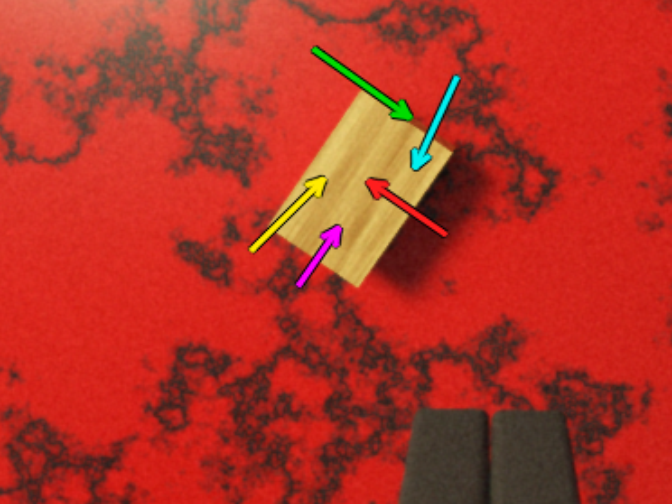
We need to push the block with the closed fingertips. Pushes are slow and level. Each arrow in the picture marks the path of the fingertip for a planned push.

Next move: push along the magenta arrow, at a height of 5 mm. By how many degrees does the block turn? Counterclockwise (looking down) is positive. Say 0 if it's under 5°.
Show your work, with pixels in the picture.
The push goes from (299, 284) to (338, 228).
In the picture, it goes mostly up.
The center of mass is at (365, 185). Projected to the push's height, it's at (369, 182).
The push's line passes through the center of mass.
Pushing up, through the center of mass, slides it with almost no turn.
Answer: 0
